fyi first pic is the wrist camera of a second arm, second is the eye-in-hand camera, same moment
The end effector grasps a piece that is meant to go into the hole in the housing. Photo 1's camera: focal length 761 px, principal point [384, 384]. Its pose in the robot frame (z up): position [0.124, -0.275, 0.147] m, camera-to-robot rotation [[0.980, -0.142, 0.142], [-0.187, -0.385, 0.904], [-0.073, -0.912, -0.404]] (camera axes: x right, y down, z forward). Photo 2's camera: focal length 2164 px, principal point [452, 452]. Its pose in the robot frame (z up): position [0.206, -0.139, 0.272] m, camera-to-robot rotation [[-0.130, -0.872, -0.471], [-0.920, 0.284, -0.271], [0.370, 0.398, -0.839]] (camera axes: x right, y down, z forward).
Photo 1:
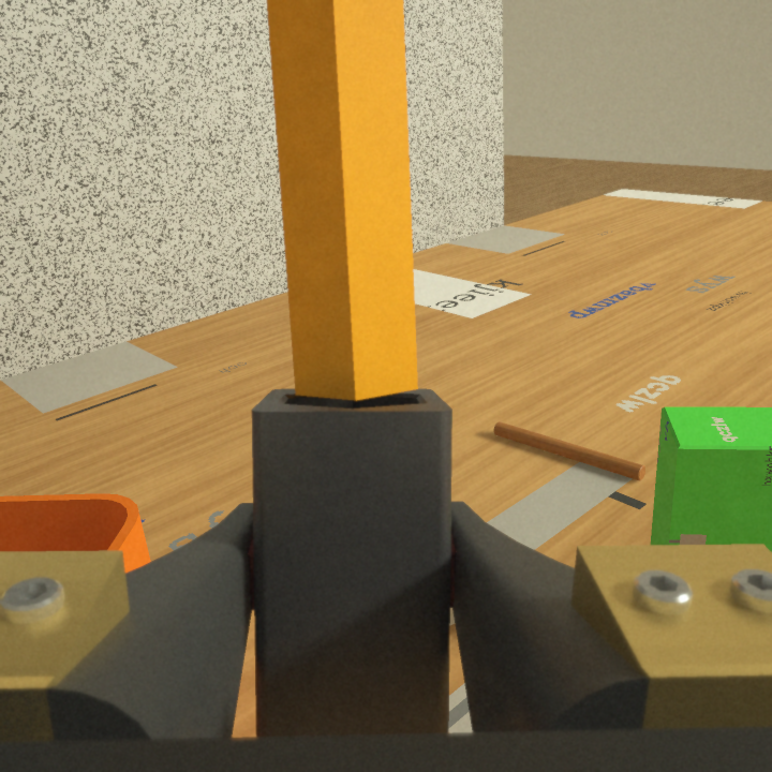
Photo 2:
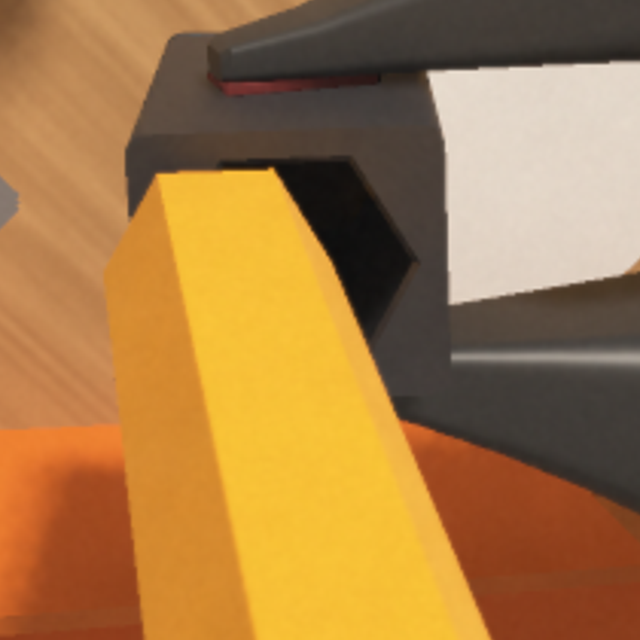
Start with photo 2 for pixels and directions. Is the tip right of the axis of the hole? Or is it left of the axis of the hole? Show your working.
Tip at [218, 267], hole at [291, 268]
Gap along the axis ≈ 1.4 mm
Pushed straight in, it lands at [218, 263]
Its miss has a component of 72.7 px left
Scale that way ≈ 11.68 px/mm
Offset = 72.7 / 11.68 = 6.2 mm
So: Left

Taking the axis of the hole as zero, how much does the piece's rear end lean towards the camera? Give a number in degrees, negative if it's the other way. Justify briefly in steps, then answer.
Tip at [218, 267]
50 mm back along its center line: [283, 509]
If it were straight, that would be at [183, 477]
The difference has a component of 24.6 px farther from the camera
At about 14.52 px/mm, that's 24.6 / 14.52 = 1.7 mm
Its rear end leans asin(1.7 / 50) = 2° that way, so its tip points closer to the camera
So: -2

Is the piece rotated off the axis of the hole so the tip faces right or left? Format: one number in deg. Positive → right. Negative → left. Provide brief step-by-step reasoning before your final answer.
Tip at [218, 267]
50 mm back along its center line: [283, 509]
If it were straight, that would be at [183, 477]
The difference has a component of 102.5 px right
At about 15.68 px/mm, that's 102.5 / 15.68 = 6.5 mm
Its rear end leans asin(6.5 / 50) = 7° that way, so its tip points left
So: -7

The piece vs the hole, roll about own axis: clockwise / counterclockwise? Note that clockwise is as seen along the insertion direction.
Clockwise

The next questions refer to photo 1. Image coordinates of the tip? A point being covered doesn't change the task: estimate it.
[357, 384]

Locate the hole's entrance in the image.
[352, 398]

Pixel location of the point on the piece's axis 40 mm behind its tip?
[341, 89]

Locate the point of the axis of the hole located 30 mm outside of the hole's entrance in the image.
[352, 172]

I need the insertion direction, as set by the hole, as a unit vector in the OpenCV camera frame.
[0.00, 1.00, 0.09]

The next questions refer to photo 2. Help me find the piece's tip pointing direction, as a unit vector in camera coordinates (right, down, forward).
[-0.18, -0.39, 0.90]

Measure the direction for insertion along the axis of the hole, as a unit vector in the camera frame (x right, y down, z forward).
[-0.06, -0.35, 0.94]

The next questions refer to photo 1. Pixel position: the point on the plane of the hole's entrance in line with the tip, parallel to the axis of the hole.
[357, 393]

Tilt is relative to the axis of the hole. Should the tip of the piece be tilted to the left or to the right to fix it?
The tip should be tilted to the left.

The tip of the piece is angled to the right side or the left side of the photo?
It is angled to the right side.
